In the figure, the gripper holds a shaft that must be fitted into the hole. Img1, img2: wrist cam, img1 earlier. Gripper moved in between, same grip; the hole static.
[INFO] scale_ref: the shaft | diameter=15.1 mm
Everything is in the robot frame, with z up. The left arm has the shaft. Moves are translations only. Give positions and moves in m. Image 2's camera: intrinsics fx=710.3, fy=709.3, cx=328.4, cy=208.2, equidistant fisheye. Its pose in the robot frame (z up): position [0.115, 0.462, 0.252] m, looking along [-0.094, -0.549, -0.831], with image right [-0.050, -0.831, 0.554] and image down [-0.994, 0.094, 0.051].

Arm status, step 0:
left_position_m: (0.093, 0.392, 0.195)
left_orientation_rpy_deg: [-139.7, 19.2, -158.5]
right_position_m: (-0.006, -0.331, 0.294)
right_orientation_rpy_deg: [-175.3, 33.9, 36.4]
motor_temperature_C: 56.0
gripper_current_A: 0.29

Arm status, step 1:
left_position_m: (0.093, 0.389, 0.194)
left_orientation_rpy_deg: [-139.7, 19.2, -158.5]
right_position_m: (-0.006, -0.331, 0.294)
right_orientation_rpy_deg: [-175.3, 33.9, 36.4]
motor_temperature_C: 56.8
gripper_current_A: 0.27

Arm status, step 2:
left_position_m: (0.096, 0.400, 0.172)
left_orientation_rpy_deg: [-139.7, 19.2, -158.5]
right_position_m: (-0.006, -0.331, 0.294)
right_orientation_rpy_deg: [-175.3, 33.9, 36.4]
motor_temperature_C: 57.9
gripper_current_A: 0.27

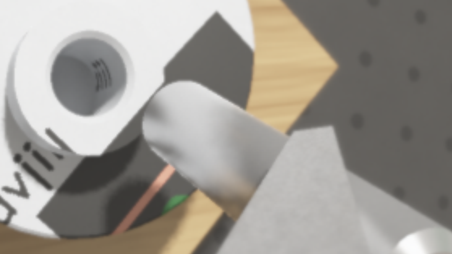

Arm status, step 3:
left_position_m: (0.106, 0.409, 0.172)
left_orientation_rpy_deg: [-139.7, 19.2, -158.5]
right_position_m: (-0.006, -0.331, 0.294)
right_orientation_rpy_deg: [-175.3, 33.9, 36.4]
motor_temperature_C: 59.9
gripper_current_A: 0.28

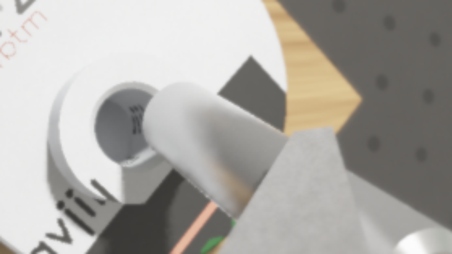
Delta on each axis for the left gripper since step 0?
(0.013, 0.017, -0.023)
